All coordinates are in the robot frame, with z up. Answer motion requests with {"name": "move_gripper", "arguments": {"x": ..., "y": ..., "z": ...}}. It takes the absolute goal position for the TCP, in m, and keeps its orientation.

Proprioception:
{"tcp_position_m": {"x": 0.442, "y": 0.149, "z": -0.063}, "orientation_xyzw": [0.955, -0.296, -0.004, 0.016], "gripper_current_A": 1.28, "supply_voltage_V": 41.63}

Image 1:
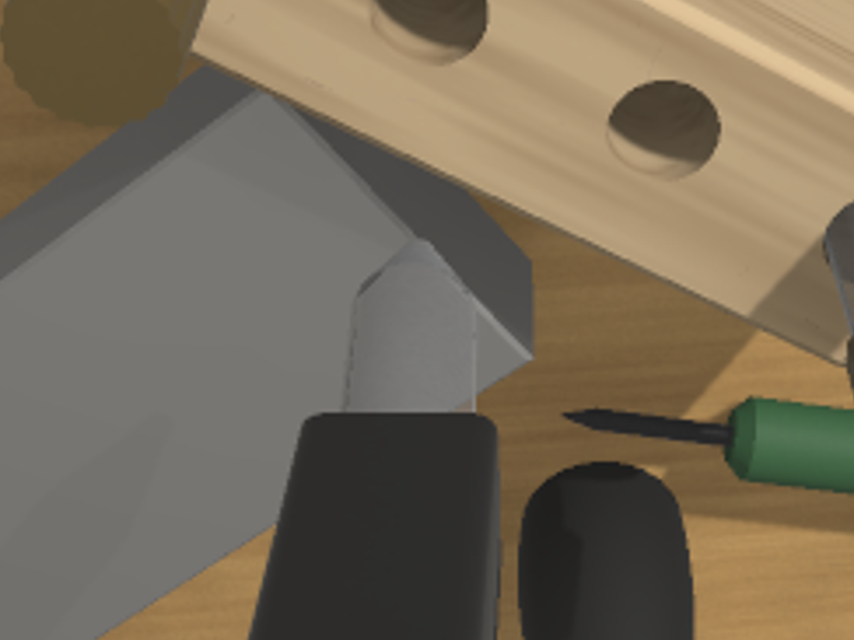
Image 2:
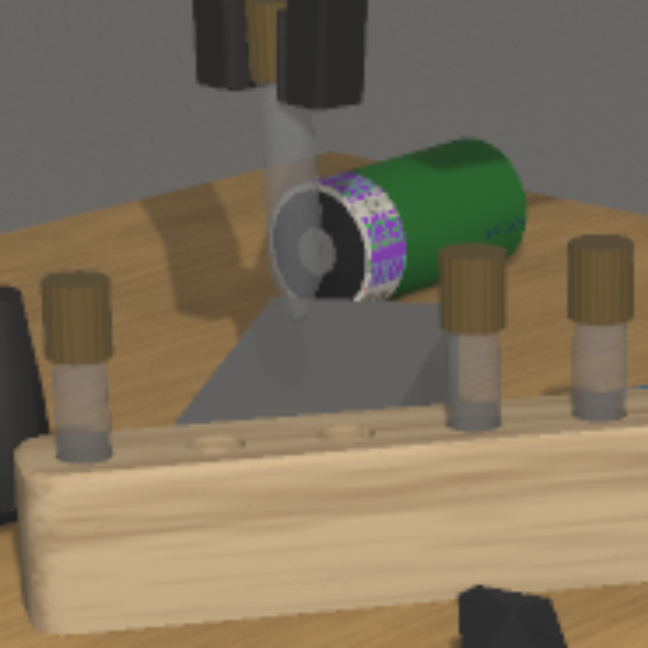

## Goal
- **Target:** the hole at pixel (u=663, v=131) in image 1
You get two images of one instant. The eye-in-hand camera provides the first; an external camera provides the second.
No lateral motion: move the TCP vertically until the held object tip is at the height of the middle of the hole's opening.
{"name": "move_gripper", "arguments": {"x": 0.442, "y": 0.149, "z": -0.083}}
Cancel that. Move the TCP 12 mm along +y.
{"name": "move_gripper", "arguments": {"x": 0.442, "y": 0.161, "z": -0.063}}
